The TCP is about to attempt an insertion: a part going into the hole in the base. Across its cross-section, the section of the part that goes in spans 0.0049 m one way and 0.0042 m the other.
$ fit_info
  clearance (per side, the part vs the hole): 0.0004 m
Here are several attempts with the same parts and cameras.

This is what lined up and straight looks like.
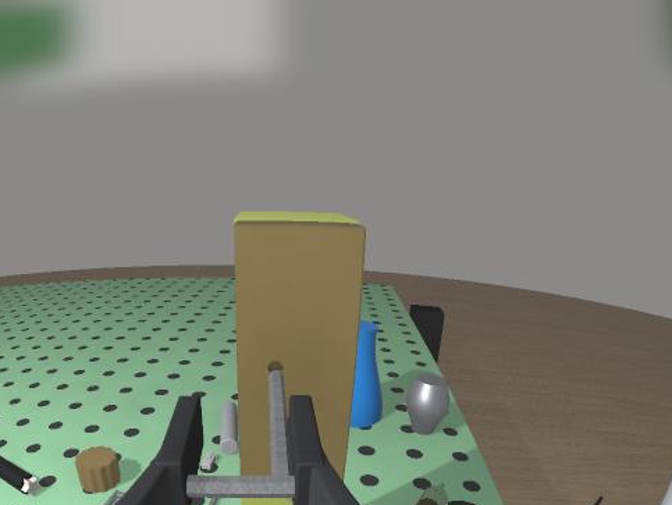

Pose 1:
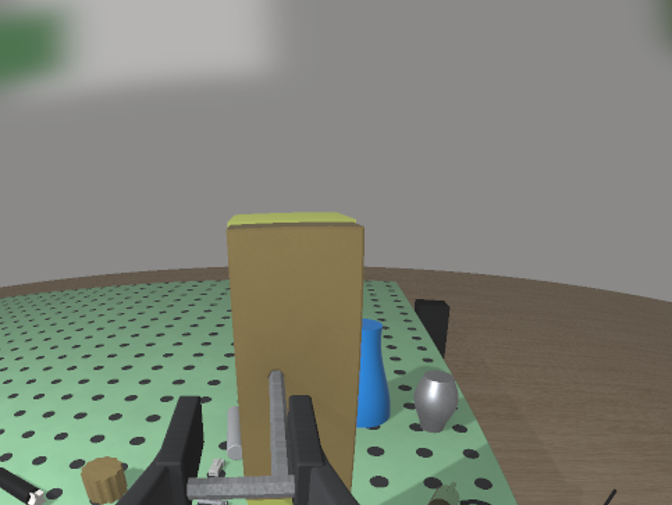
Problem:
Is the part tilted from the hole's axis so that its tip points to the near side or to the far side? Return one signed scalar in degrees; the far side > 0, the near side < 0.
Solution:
0.2
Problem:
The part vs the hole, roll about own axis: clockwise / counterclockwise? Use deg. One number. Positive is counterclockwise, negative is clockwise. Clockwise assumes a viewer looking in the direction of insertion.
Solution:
0.0
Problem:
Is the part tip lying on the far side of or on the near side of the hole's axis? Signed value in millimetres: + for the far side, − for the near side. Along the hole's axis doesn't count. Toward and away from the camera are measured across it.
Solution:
-0.2
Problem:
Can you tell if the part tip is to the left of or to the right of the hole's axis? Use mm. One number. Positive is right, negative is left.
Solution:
0.1
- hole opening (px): [276, 376]

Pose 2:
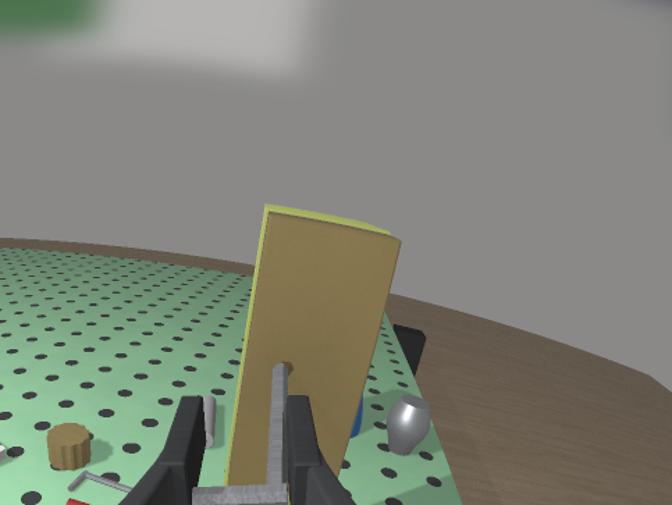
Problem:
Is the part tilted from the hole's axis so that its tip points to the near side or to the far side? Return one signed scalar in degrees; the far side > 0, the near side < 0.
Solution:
-4.5
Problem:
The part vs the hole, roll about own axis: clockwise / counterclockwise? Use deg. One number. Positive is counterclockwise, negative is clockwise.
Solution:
14.6
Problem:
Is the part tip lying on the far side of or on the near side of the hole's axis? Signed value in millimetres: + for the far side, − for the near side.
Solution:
-0.5
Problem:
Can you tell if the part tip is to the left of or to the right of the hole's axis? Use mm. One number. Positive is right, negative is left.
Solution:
-1.7
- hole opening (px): [285, 368]

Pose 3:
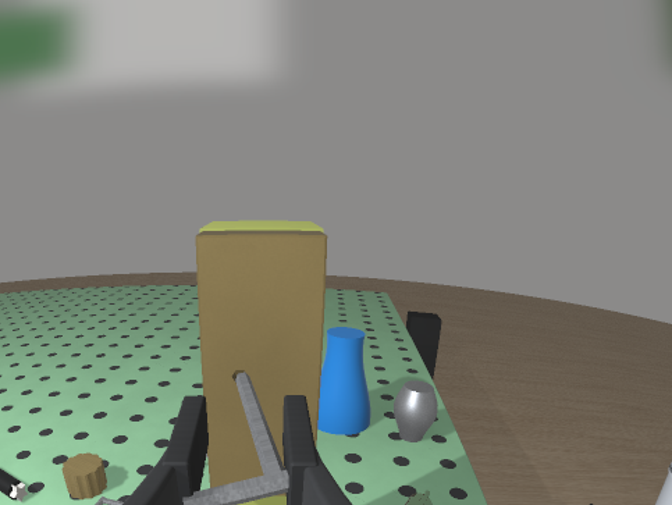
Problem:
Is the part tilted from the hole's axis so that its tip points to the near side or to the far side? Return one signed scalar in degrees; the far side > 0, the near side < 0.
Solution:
1.7
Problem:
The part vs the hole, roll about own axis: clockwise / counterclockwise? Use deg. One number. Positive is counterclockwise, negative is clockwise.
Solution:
9.9
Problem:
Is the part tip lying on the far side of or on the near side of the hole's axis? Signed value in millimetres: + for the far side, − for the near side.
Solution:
-2.5
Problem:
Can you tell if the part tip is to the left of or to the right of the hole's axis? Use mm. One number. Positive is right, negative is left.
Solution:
0.9
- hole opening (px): [240, 376]

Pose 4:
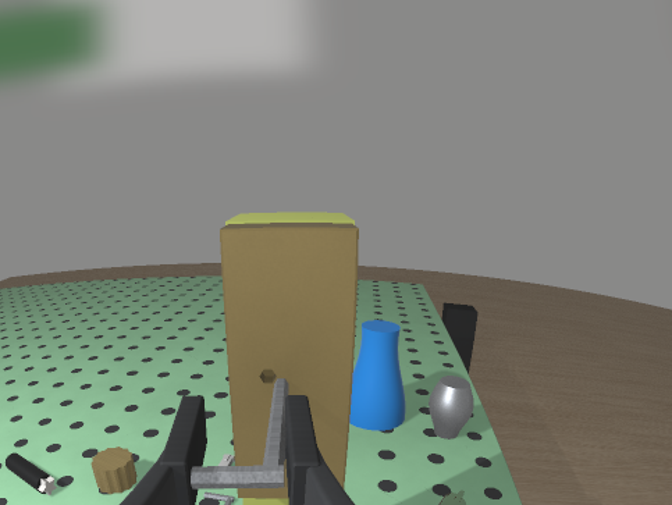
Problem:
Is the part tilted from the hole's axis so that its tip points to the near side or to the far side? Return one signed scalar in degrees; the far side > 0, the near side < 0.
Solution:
5.8
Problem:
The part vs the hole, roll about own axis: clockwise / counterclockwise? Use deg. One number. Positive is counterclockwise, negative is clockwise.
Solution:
2.3
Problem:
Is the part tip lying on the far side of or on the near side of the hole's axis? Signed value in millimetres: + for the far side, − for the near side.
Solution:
2.0
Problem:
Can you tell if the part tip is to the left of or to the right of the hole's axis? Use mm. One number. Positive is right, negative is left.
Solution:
4.7
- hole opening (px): [268, 376]

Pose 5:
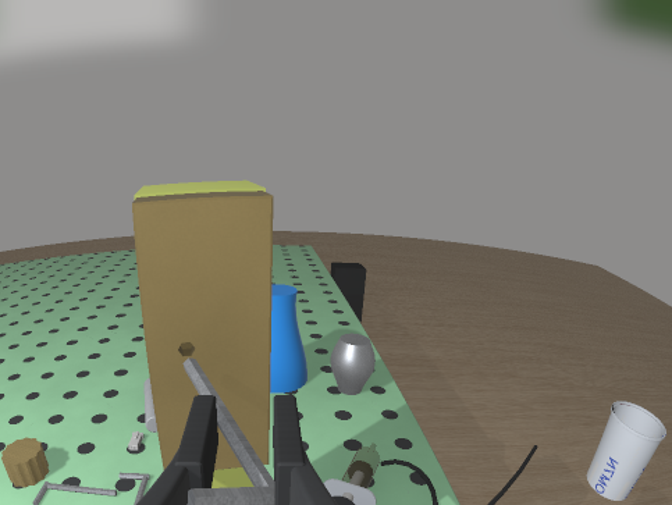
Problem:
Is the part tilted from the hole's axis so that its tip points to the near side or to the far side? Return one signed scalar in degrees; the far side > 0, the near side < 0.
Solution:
-7.1
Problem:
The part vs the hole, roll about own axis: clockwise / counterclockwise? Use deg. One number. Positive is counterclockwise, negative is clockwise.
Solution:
-22.0
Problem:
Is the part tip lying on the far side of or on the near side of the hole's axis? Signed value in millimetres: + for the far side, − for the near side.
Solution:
2.9
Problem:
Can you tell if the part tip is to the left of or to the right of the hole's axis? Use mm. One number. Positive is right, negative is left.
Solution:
0.6
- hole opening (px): [186, 349]

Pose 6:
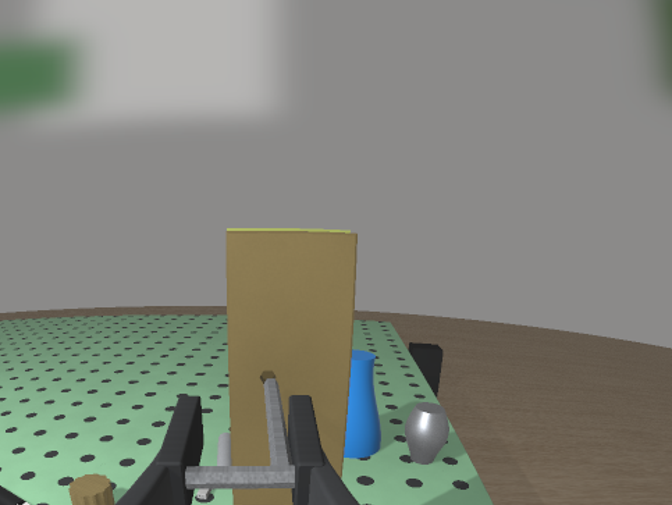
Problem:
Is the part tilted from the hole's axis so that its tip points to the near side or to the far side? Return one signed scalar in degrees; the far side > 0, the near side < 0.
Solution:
0.0
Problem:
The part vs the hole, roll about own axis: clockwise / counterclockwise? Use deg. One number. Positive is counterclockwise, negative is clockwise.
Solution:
0.0
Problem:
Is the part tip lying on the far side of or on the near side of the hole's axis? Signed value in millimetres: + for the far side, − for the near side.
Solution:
1.4
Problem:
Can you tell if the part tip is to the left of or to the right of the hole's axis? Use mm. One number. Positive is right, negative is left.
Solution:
0.9
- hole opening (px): [268, 377]

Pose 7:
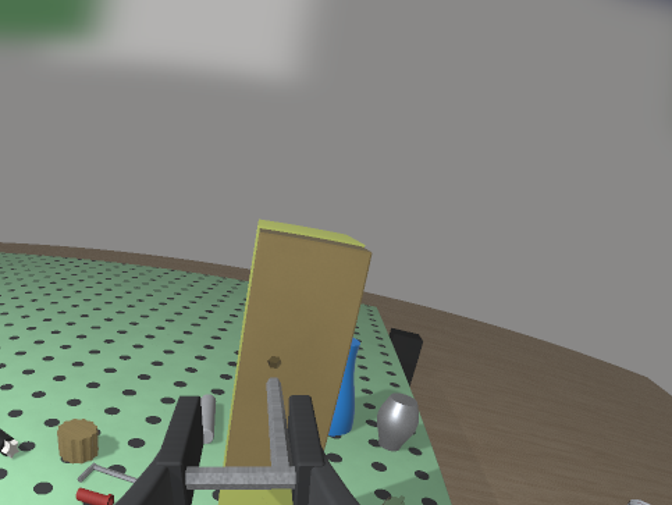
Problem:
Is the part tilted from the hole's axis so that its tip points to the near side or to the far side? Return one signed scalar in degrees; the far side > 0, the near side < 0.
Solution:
4.2
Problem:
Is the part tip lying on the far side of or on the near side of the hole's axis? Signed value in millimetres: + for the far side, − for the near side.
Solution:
-3.0
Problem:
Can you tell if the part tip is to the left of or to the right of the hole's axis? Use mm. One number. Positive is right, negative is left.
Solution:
-0.8
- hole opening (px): [274, 362]
